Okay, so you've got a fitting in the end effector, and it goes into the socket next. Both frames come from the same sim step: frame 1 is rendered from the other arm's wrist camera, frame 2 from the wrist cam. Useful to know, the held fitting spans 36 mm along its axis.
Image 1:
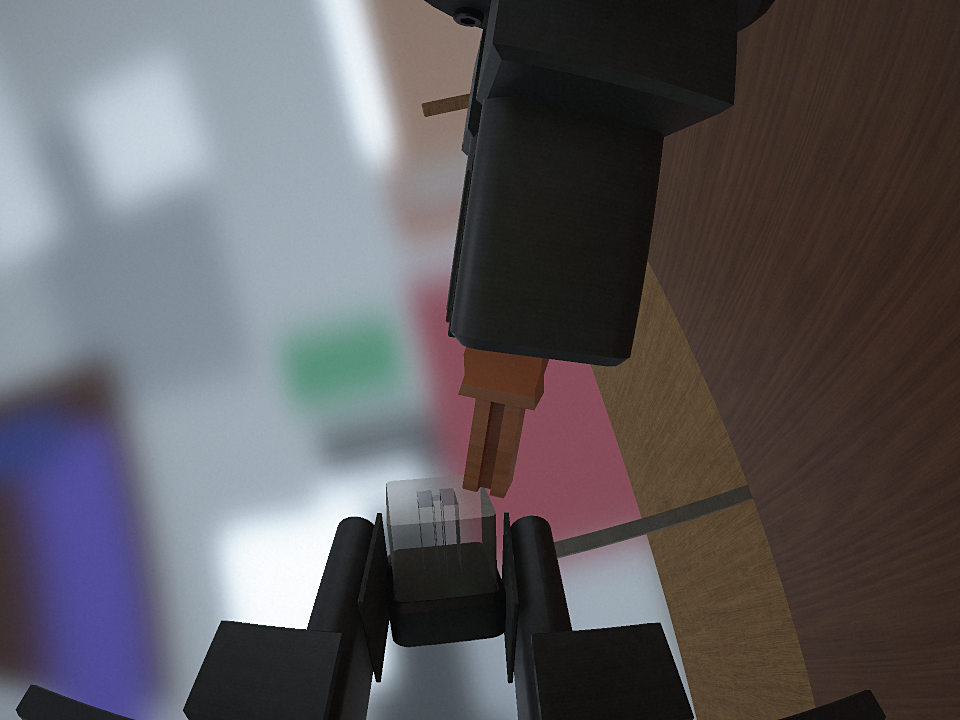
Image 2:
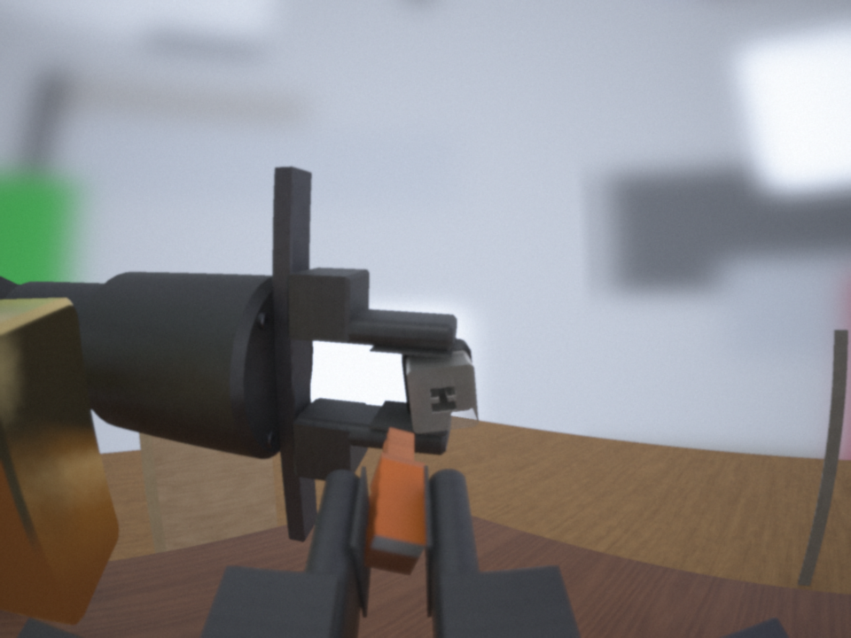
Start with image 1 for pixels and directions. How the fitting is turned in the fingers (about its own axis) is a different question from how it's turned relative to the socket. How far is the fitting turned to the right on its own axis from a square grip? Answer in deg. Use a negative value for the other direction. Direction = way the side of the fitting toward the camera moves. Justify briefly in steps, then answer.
Across its tip, its midline runs from (467, 481) to (508, 490)
Square in the fingers, that would run from (466, 483) to (508, 487)
So it's rolled about 19° to the left
Final answer: -19
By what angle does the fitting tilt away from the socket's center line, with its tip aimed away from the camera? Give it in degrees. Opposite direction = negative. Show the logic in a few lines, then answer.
If it were straight, the fitting would be seen about 65° from end-on
It's seen about 65° from end-on
Its tail end leans 65 - 65 = 0°
Final answer: 0
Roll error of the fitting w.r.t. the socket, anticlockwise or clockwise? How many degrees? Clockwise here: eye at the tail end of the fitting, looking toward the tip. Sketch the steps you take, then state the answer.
Across its tip, its midline runs from (467, 481) to (508, 490)
Matched to the socket, that would run from (467, 484) to (508, 486)
So it's rolled about 24° clockwise
Final answer: 24° clockwise
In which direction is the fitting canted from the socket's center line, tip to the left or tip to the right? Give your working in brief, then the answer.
Tip at (487, 485)
10 mm back along its center line: (499, 417)
If it were straight, that would be at (485, 417)
The difference has a component of 13.4 px to the right
At about 7.56 px/mm, that's 13.4 / 7.56 = 1.8 mm
Its tail end leans asin(1.8 / 10) = 10° that way, so its tip points to the left
Final answer: left
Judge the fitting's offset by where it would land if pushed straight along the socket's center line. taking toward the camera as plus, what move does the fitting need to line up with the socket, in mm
-11.1 mm
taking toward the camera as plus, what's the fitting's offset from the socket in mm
+11.1 mm
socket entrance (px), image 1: (437, 497)
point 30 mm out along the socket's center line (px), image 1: (426, 311)
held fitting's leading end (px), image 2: (398, 439)
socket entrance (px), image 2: (443, 399)
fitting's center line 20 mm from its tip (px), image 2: (396, 495)
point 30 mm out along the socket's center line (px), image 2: (457, 453)
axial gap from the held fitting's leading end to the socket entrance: 6.8 mm
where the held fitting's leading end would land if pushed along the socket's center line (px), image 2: (398, 428)
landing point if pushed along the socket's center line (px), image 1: (489, 528)
